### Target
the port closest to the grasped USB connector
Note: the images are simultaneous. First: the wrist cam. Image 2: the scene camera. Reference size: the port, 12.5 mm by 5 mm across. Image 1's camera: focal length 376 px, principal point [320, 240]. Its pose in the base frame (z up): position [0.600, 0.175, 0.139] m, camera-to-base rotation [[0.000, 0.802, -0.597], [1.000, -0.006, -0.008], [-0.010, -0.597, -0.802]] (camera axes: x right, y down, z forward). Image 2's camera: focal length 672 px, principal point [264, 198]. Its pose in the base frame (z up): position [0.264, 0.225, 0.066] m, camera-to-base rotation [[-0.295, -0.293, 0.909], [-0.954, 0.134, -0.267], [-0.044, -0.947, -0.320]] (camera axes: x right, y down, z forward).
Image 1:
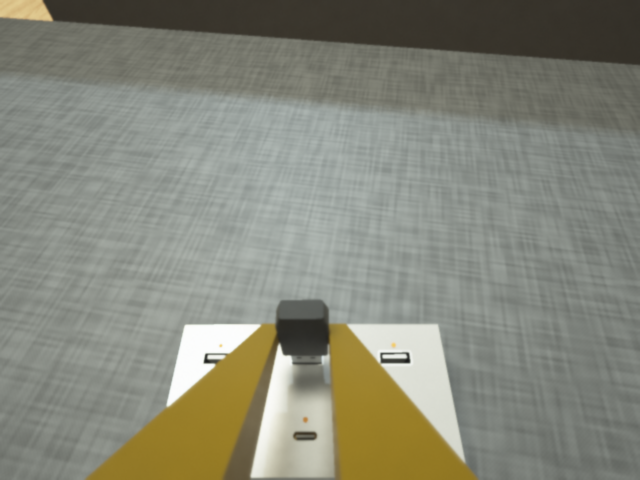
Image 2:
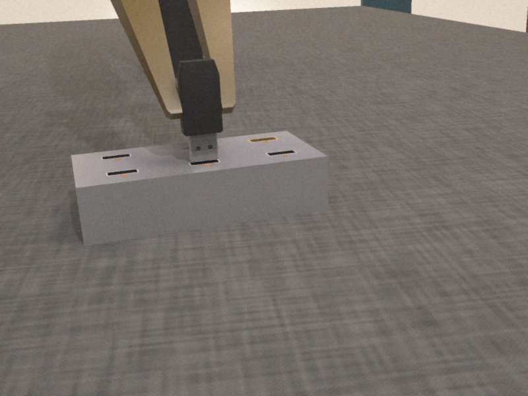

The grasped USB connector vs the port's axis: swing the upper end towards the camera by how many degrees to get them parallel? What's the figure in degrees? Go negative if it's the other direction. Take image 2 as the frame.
0
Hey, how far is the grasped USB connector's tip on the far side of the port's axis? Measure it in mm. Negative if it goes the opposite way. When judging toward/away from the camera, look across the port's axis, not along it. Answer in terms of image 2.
0
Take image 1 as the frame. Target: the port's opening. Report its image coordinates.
[306, 358]
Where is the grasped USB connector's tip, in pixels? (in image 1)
[306, 357]
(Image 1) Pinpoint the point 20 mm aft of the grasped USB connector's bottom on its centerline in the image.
[304, 337]
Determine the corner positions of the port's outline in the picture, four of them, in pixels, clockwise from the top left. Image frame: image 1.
[291, 352], [322, 352], [322, 364], [291, 364]
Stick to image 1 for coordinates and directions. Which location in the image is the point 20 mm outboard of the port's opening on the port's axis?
[304, 339]
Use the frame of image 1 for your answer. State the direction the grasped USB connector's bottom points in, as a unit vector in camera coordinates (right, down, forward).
[0.01, 0.60, 0.80]
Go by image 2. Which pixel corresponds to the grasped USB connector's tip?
[204, 159]
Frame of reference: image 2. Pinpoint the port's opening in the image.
[204, 162]
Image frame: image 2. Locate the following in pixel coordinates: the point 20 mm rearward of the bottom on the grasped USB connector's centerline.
[200, 114]
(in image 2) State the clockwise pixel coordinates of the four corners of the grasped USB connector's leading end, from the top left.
[189, 159], [216, 156], [218, 158], [191, 161]
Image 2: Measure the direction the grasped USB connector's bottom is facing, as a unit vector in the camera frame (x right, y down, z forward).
[0.04, 0.95, 0.32]
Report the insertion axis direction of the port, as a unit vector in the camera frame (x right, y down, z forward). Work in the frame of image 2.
[0.04, 0.95, 0.32]
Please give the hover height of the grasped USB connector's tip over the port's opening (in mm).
1
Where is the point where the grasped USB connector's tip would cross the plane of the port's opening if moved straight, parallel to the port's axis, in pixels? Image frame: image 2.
[204, 162]
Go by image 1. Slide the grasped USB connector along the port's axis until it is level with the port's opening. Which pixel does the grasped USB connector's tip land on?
[306, 358]
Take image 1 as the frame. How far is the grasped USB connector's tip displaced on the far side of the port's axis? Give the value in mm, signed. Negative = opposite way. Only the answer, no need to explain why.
0
